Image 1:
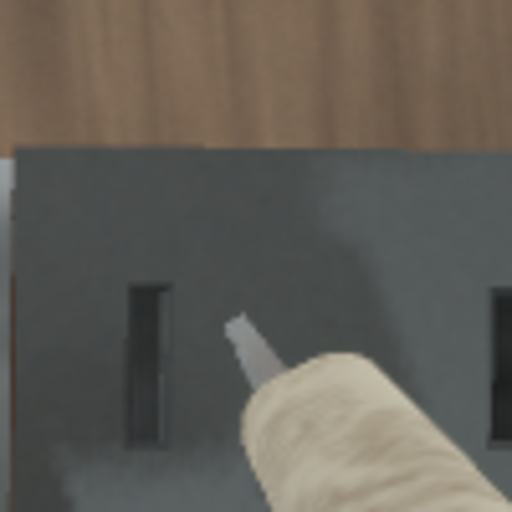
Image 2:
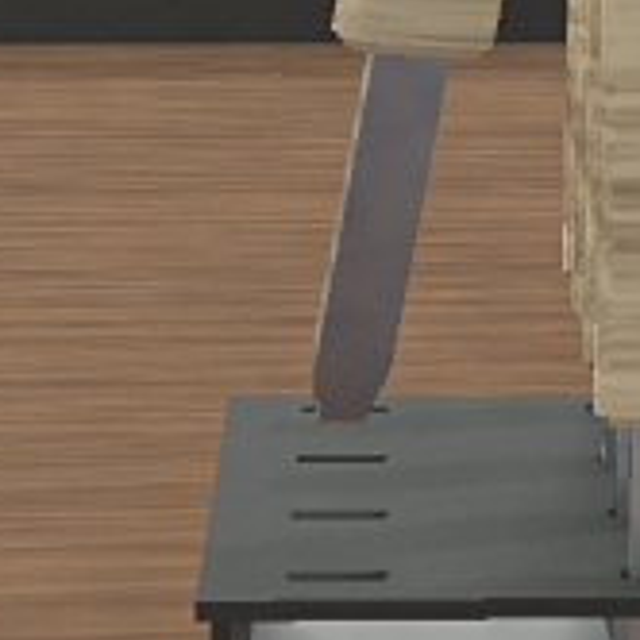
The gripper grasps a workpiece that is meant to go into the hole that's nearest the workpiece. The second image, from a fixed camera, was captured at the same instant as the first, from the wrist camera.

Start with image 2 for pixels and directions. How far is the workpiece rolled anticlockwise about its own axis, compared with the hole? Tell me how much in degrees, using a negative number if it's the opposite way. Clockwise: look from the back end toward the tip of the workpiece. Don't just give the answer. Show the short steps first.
Across its tip, its midline runs from [317, 420] to [362, 420]
Matched to the hole, that would run from [315, 416] to [365, 424]
So it's rolled about 27° anticlockwise
=> 27
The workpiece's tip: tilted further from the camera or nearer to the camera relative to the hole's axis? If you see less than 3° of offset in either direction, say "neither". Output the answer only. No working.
further
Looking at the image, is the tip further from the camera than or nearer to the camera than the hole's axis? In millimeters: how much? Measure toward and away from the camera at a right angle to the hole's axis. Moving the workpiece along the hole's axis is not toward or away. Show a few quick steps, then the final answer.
Tip at [340, 420], hole at [337, 575]
Gap along the axis ≈ 21.8 mm
Pushed straight in, it lands at [338, 567]
Its miss has a component of 8.9 px further from the camera
Scale that way ≈ 1.92 px/mm
Offset = 8.9 / 1.92 = 4.6 mm
=> further, 4.6 mm
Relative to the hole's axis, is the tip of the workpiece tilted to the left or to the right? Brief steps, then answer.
Tip at [340, 420]
50 mm back along its center line: [403, 89]
If it were straight, that would be at [344, 78]
The difference has a component of 58.7 px to the right
At about 7.11 px/mm, that's 58.7 / 7.11 = 8.3 mm
Its back end leans asin(8.3 / 50) = 10° that way, so its tip points to the left
=> left
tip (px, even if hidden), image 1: [252, 371]
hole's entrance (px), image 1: [149, 368]
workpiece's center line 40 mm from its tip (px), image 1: [329, 479]
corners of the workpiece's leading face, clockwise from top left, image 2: [316, 419], [361, 419], [364, 421], [319, 421]
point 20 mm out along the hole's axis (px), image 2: [339, 440]
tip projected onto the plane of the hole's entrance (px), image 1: [200, 368]
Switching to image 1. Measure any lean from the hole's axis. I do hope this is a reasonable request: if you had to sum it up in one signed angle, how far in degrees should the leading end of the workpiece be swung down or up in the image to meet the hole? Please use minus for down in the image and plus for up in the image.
-9°
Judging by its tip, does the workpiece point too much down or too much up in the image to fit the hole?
up
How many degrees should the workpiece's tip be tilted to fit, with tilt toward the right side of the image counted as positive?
-5°
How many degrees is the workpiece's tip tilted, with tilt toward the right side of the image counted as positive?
5°
